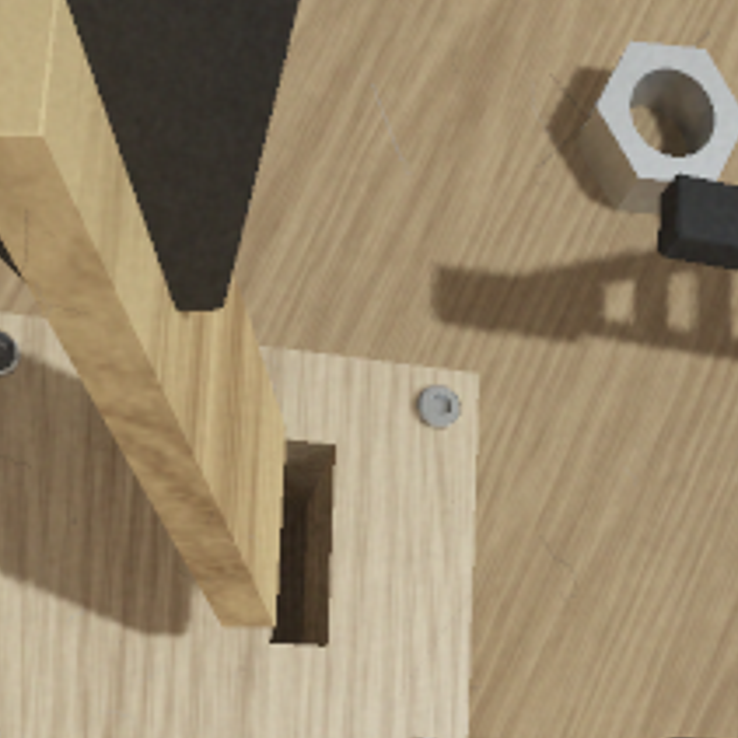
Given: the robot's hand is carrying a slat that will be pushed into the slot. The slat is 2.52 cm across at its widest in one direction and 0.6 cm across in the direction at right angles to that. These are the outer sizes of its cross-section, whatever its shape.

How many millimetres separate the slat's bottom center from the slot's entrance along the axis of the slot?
Hard to tell from nearly end-on: probably 5 to 24 mm. A side view would settle it.
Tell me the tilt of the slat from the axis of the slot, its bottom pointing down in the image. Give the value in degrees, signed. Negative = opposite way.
+12
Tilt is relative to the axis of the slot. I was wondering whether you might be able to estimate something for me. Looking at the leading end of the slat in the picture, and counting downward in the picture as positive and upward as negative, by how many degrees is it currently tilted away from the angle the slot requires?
+12°
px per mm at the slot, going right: 7.9
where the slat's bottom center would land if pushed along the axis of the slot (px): (245, 555)
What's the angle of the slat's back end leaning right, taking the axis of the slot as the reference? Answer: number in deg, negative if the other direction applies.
-15
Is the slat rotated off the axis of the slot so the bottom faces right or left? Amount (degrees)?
right, 15 degrees
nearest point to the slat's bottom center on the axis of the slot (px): (317, 513)
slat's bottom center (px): (255, 526)
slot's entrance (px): (303, 542)
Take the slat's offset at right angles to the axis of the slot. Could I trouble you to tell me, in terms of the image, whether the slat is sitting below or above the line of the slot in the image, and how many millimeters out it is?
Below, 2.1 mm
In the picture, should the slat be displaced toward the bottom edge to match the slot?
No
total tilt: 20 degrees
